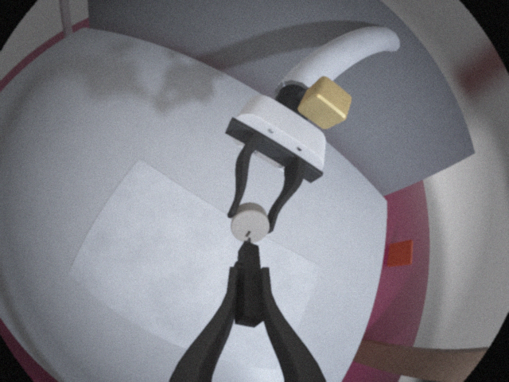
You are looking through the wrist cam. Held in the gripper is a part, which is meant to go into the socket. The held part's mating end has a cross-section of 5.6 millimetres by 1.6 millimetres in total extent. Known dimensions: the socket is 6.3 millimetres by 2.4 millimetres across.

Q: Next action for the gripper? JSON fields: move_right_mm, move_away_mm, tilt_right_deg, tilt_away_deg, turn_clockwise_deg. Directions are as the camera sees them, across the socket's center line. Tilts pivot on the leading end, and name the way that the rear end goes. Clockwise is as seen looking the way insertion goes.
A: {"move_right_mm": 0.1, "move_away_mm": 6.1, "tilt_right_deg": 0, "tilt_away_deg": -3, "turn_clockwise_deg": 3}
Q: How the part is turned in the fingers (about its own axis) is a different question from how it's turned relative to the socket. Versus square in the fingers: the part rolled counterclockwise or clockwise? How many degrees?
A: Unclear from this view: probably between 55 deg clockwise and 15 deg clockwise. A closer look or another angle would help.
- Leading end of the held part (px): x=248, y=240
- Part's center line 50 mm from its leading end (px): x=249, y=301
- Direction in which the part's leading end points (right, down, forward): [-0.01, -0.38, 0.92]
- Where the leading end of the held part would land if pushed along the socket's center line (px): x=247, y=227
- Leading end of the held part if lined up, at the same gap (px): x=248, y=247
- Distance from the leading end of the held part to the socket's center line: 6 mm
